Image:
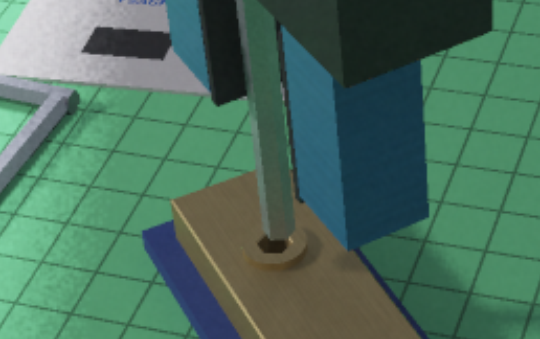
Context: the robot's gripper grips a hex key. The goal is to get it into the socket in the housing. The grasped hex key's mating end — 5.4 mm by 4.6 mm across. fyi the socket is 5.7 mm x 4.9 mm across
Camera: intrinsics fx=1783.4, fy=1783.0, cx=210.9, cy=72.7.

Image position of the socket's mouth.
(274, 241)
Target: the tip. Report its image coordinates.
(279, 230)
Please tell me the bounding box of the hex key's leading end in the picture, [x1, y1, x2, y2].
[264, 220, 294, 241]
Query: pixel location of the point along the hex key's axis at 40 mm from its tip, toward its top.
(259, 50)
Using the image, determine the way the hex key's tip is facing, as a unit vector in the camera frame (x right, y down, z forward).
[0.10, 0.73, 0.67]
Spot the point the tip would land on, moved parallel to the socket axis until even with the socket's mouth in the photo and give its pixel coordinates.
(282, 254)
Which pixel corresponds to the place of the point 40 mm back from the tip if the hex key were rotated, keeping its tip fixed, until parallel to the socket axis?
(255, 31)
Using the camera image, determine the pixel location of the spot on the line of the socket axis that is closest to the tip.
(271, 218)
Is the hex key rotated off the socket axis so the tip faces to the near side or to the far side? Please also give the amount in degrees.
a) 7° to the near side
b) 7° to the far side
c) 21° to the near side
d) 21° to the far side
b
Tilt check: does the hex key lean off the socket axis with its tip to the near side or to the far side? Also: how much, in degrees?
far side, 7°
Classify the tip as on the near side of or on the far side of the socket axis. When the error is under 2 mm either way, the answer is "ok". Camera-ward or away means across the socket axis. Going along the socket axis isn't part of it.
near side
